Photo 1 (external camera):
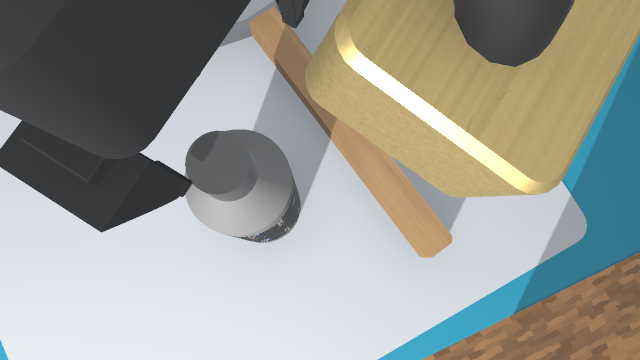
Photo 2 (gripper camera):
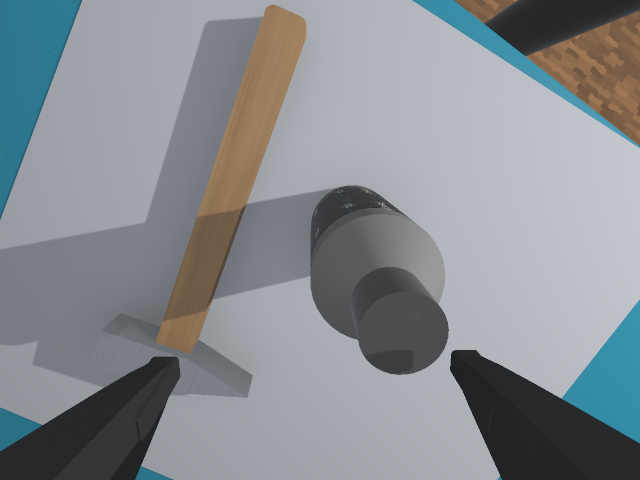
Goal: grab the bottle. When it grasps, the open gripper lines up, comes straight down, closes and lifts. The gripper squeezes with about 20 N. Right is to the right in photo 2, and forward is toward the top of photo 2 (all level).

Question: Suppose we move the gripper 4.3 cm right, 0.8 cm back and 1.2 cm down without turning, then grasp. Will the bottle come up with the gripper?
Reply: No.

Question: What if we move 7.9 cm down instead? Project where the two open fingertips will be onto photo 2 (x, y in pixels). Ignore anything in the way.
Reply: (233, 276) and (394, 273)

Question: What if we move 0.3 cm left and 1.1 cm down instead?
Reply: (180, 347) and (428, 342)

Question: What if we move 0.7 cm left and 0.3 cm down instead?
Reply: (159, 360) and (422, 355)

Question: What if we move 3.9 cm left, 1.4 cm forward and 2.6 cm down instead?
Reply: (87, 290) and (315, 286)

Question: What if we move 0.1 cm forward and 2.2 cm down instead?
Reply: (201, 326) and (428, 322)

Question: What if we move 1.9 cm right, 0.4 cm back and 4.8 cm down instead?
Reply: (264, 310) and (454, 306)
